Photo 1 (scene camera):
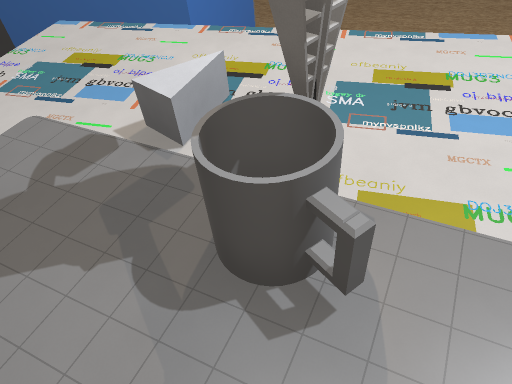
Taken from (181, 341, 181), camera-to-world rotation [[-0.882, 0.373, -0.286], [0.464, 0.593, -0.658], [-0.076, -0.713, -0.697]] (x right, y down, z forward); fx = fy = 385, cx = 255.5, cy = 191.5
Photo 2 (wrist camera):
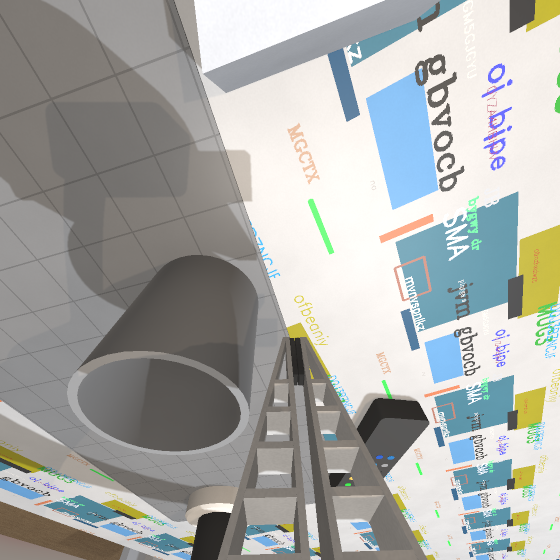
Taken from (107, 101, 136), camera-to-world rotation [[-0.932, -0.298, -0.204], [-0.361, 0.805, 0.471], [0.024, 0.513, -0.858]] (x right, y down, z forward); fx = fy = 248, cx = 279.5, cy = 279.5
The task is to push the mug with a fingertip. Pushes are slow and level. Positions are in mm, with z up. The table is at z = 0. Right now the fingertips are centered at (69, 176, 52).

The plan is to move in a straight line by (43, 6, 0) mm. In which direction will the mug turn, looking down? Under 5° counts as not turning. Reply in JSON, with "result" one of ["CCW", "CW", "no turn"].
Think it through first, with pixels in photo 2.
The push goes from (294, 342) to (200, 327).
In photo 2, it goes mostly left.
The center of mass is at (191, 344). Projected to the push's height, it's at (180, 374).
The push's line passes above the center of mass.
Pushing left, above the center of mass, turns it counterclockwise.
Answer: {"result": "CCW"}
